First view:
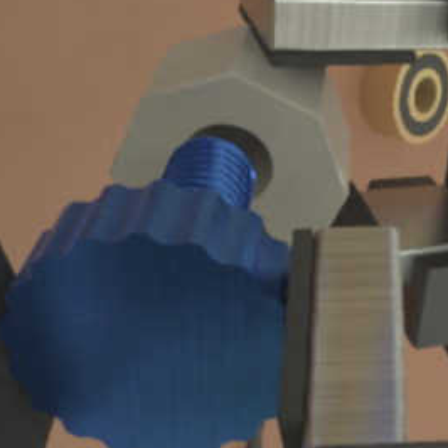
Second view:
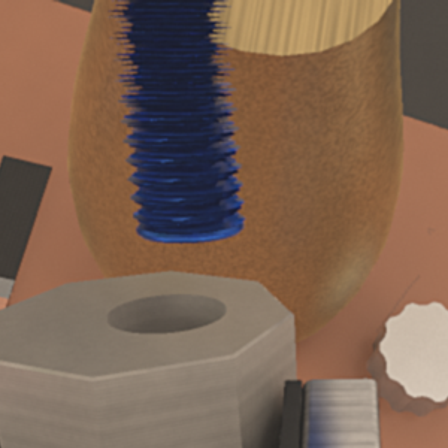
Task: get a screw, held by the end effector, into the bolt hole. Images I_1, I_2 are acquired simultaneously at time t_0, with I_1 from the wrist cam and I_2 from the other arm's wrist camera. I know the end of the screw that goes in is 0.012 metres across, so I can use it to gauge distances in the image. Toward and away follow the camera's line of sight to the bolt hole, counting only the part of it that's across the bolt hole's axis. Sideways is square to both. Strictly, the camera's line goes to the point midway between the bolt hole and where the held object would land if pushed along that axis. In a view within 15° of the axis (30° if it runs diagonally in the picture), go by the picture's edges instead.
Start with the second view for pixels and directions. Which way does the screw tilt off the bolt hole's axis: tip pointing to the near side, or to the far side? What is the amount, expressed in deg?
0 degrees
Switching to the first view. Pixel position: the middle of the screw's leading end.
[211, 174]
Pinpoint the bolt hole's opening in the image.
[227, 165]
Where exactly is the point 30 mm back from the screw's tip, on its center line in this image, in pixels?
[167, 312]
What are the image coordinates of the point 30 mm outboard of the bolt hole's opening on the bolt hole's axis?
[190, 287]
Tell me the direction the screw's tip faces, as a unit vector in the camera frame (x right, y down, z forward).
[-0.05, -0.56, 0.83]
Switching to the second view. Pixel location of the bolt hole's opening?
[167, 312]
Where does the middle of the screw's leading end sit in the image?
[191, 231]
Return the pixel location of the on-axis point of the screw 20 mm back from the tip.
[171, 28]
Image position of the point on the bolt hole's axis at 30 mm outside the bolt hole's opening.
[132, 18]
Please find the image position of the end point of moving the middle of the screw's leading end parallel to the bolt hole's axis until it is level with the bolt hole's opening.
[199, 310]
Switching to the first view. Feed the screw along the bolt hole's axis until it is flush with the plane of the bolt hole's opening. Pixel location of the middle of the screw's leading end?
[221, 144]
